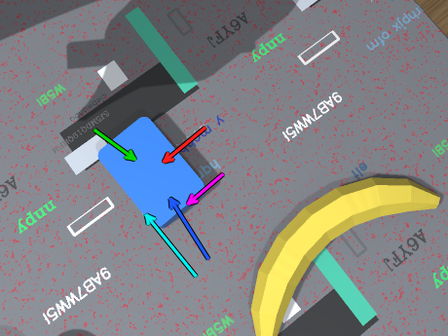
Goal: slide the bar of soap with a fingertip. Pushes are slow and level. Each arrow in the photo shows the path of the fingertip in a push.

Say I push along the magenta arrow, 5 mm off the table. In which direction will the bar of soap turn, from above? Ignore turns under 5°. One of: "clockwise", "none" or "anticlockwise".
clockwise
